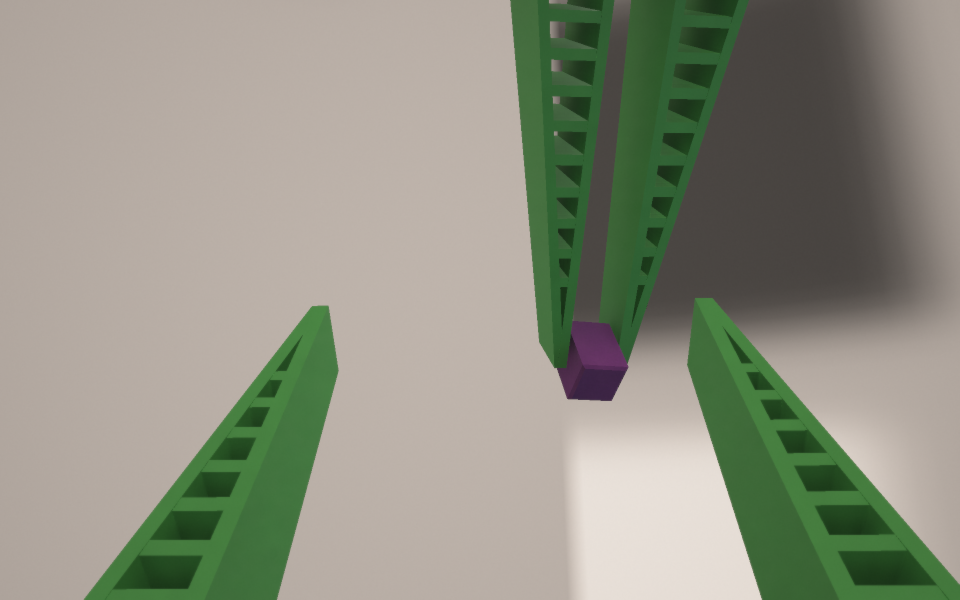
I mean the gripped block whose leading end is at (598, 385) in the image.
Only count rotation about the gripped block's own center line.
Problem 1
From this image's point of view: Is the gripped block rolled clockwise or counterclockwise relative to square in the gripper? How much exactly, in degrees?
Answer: clockwise, 8°
